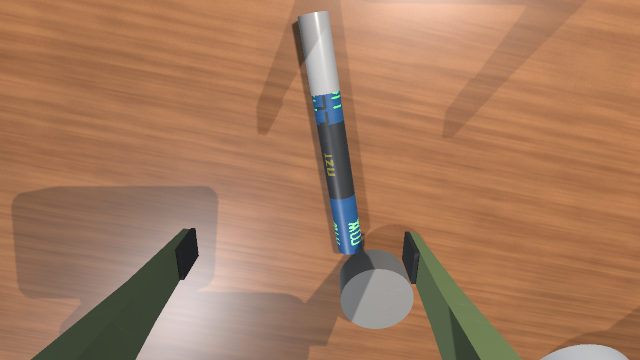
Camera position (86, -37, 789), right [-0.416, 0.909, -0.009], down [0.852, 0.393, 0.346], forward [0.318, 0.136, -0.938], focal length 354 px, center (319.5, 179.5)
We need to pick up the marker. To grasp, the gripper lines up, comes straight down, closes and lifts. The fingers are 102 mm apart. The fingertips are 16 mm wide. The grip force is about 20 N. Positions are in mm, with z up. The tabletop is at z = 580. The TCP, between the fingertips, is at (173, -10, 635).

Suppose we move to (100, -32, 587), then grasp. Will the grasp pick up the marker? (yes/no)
yes

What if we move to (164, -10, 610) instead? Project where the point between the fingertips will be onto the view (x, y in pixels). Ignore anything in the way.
(309, 207)

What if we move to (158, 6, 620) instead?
(340, 217)

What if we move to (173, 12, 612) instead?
(339, 237)

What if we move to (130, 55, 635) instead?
(459, 222)

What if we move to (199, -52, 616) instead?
(214, 235)

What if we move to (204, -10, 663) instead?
(268, 329)

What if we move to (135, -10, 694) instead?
(337, 244)
